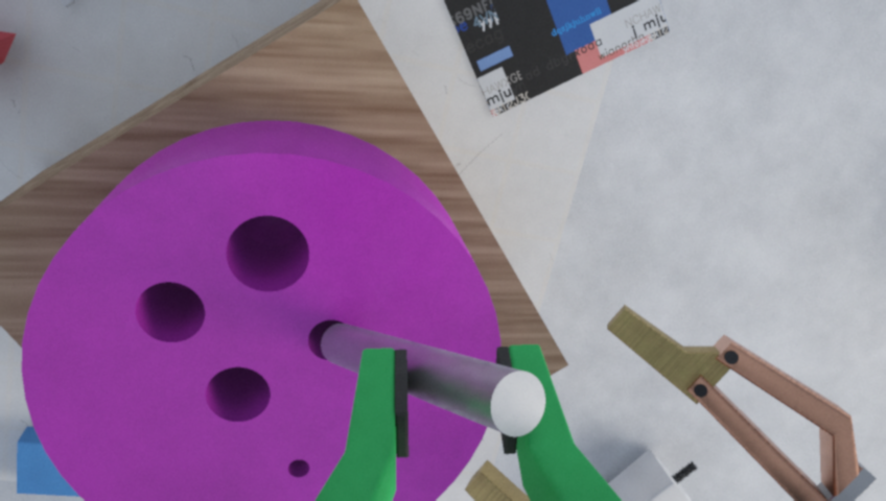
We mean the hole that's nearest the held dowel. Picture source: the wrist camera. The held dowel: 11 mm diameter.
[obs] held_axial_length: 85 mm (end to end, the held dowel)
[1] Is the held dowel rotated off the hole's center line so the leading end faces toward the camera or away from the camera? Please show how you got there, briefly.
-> Leading end at (340, 343)
50 mm back along its center line: (425, 372)
If it were straight, that would be at (347, 456)
The difference has a component of 62.7 px toward the camera
At about 4.15 px/mm, that's 62.7 / 4.15 = 15.1 mm
Its back end leans asin(15.1 / 50) = 18° that way, so its leading end points away from the camera
Final answer: Away
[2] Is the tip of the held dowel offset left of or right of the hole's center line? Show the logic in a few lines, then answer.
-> Leading end at (340, 343), hole at (330, 340)
Gap along the axis ≈ 2.6 mm
Pushed straight in, it lands at (340, 339)
Its miss has a component of 9.4 px right
Scale that way ≈ 3.74 px/mm
Offset = 9.4 / 3.74 = 2.5 mm
Final answer: Right
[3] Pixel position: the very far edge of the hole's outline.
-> (332, 360)
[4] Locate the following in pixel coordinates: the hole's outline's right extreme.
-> (353, 338)
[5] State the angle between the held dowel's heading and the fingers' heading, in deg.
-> 40
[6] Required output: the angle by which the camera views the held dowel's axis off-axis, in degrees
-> 22
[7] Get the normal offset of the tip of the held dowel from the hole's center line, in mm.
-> 2.5
